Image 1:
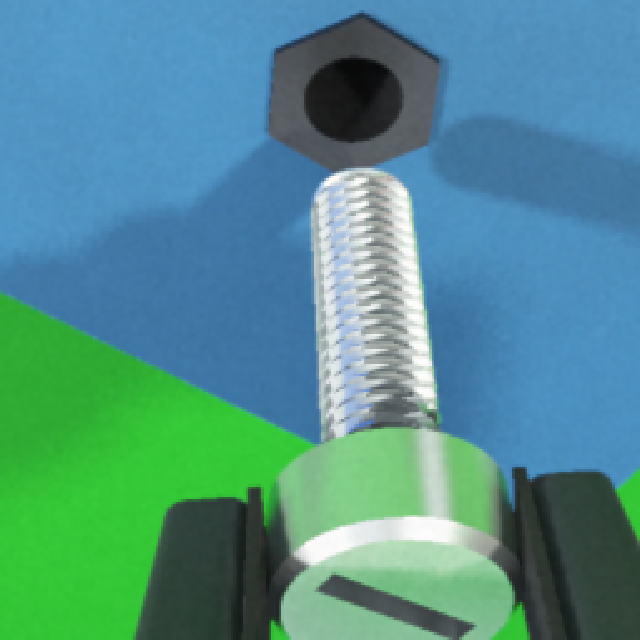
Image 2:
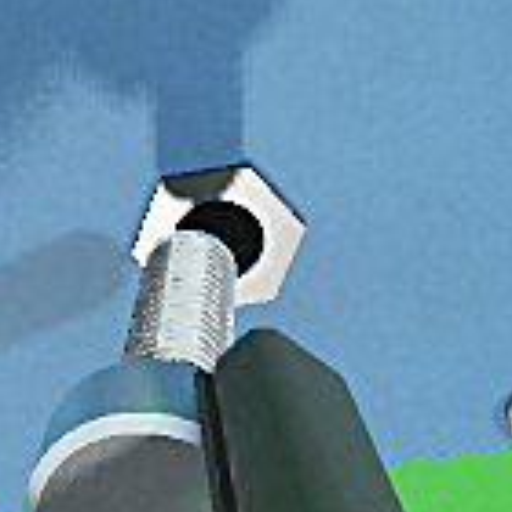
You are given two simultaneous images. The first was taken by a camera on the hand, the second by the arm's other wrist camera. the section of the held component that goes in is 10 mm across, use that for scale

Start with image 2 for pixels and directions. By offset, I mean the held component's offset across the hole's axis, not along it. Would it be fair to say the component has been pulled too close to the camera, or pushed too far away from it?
pulled
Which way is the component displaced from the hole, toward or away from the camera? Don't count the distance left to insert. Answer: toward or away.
toward
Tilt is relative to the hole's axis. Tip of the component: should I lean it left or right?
Left.
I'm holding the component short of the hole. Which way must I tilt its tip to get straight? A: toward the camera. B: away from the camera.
A
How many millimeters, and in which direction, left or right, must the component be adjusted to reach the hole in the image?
3.2 mm, right
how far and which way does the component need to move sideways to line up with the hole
3.2 mm right
